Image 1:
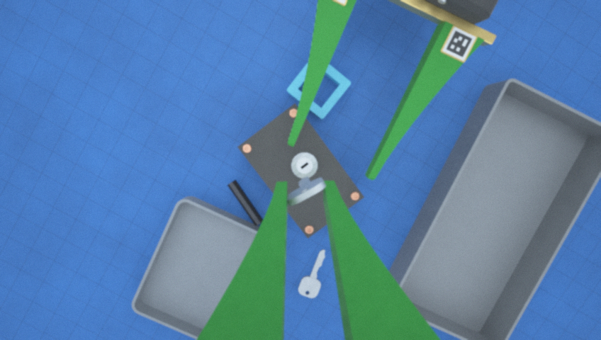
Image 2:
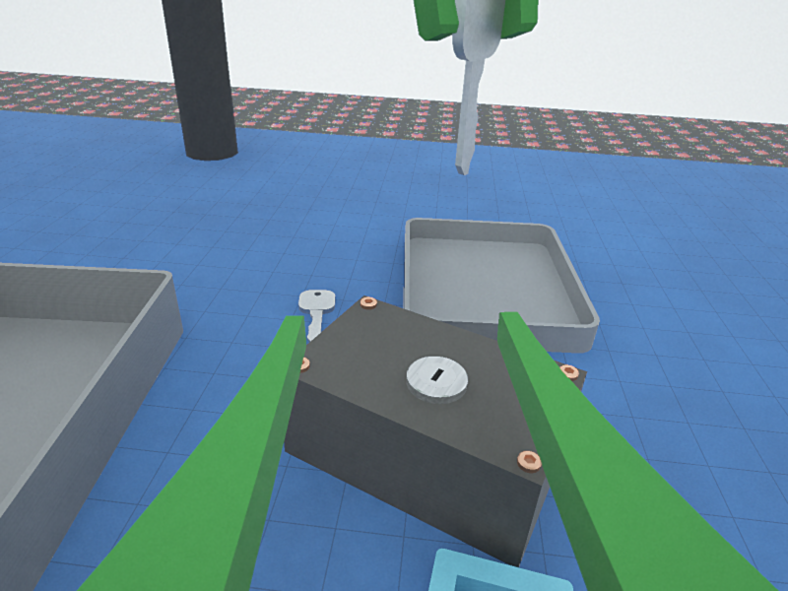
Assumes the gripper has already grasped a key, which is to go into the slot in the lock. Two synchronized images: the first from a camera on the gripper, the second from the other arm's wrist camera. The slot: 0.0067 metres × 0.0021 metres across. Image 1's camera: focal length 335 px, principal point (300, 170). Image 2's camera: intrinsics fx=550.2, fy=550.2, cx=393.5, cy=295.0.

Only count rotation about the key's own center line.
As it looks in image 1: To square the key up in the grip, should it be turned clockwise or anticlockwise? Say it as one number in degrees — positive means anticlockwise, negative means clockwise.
-28

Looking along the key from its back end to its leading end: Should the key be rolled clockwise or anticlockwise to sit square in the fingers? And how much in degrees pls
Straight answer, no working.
clockwise, 28°

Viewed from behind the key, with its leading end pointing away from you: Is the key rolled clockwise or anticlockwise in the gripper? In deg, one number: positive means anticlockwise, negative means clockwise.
28
